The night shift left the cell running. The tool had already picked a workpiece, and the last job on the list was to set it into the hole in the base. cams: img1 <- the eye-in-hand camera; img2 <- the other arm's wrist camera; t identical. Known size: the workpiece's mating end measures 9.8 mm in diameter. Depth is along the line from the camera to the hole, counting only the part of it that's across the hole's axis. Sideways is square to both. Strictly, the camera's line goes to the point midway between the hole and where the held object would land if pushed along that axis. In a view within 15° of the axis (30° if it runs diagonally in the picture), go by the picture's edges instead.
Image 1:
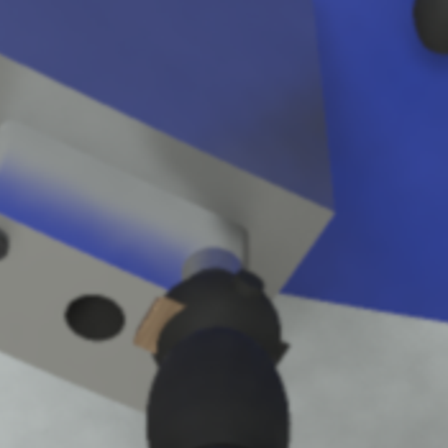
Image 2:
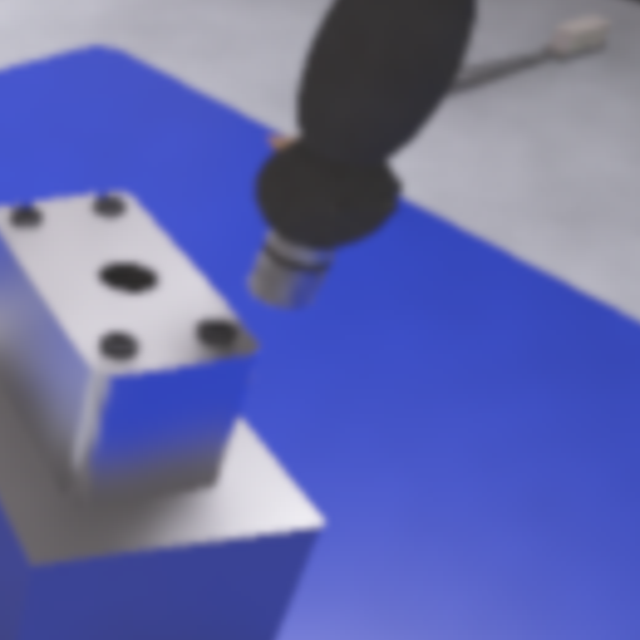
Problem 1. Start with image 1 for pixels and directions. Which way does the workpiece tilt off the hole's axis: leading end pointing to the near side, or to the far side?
far side
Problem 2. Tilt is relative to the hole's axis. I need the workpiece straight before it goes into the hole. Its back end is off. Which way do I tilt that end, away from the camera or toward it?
Away from the camera.
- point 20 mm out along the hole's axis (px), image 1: (79, 400)
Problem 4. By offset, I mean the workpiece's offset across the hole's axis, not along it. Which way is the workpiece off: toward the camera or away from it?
Toward the camera, 13.3 mm.
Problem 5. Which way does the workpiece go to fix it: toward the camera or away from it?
Away from the camera, 13.3 mm.
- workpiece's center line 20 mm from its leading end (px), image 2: (330, 177)
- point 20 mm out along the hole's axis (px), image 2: (151, 168)
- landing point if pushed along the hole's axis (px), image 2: (276, 302)
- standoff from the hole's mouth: 1.7 mm
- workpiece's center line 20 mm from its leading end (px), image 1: (215, 343)
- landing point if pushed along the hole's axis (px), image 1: (213, 266)
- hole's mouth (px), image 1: (94, 318)
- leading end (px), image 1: (212, 272)
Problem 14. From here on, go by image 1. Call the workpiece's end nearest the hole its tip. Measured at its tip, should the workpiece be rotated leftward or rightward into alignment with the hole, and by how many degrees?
Rightward, 2°
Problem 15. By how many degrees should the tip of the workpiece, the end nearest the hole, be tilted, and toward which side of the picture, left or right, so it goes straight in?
2° to the right
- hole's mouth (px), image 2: (128, 277)
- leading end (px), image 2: (279, 293)
